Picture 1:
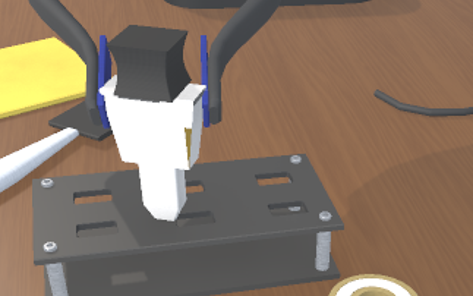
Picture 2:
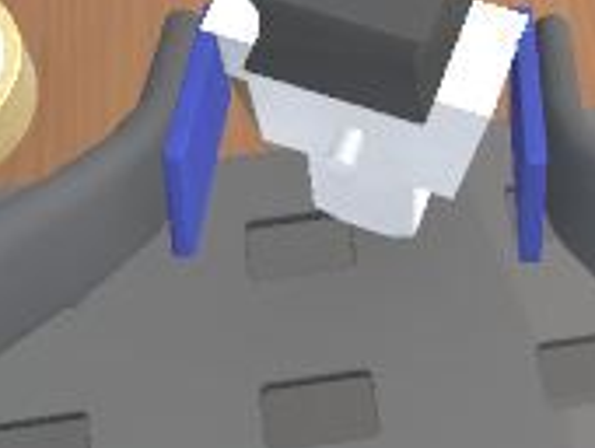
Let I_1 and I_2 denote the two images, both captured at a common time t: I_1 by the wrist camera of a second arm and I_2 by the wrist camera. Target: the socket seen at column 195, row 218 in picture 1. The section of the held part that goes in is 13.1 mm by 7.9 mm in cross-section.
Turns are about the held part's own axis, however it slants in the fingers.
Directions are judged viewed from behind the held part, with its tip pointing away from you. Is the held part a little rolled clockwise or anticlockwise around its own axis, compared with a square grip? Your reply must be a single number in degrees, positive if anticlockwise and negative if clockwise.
-18
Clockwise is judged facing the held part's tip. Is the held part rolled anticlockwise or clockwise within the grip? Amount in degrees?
18° anticlockwise
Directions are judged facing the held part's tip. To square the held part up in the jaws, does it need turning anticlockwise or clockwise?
Clockwise
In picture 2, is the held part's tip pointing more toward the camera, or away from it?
Away
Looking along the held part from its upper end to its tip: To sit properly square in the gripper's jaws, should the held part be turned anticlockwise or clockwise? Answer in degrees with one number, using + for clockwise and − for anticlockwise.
-18
